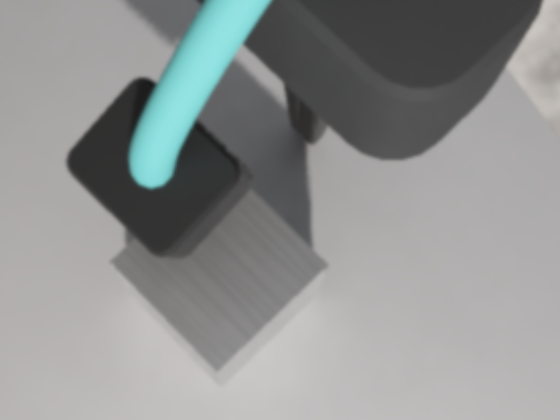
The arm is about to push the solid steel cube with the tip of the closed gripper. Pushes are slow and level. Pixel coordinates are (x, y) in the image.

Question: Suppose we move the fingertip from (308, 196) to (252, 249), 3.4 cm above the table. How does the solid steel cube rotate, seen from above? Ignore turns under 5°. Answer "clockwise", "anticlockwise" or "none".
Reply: none
